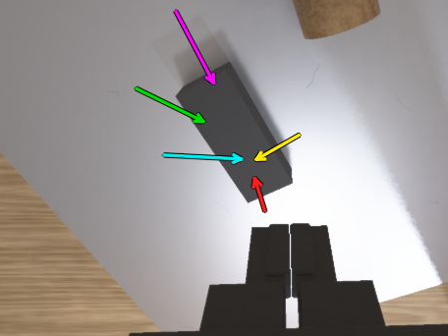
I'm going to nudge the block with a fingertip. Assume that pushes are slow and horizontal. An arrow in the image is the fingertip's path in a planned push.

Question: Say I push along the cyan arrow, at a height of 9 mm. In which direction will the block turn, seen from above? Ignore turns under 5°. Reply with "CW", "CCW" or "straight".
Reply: CCW
